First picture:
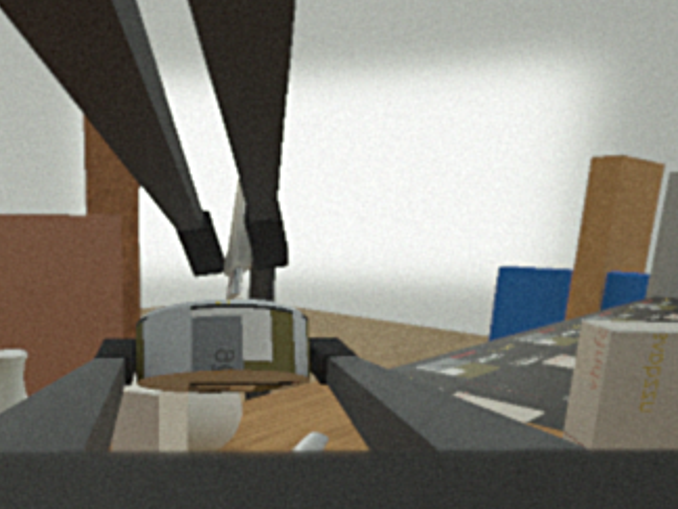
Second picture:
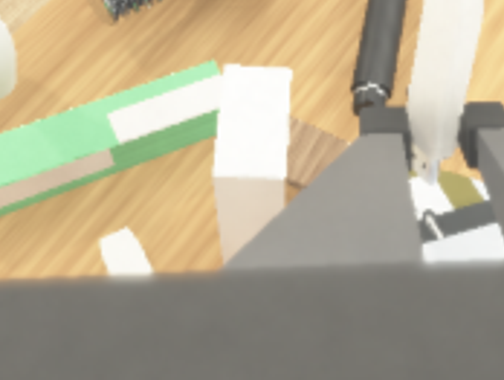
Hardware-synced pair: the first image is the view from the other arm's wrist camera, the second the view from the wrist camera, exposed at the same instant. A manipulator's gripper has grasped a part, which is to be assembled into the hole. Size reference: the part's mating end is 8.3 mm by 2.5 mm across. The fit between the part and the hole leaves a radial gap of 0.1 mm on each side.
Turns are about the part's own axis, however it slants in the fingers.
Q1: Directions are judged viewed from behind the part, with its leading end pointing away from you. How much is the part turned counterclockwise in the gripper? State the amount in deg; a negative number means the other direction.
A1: 28.3
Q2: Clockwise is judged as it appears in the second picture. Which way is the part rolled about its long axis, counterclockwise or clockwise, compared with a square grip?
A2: counterclockwise
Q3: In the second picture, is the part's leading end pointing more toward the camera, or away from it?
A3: away
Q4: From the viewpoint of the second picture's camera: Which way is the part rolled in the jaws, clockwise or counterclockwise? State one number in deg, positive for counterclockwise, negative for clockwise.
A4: 28.3
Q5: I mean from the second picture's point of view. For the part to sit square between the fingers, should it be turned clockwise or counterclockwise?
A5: clockwise
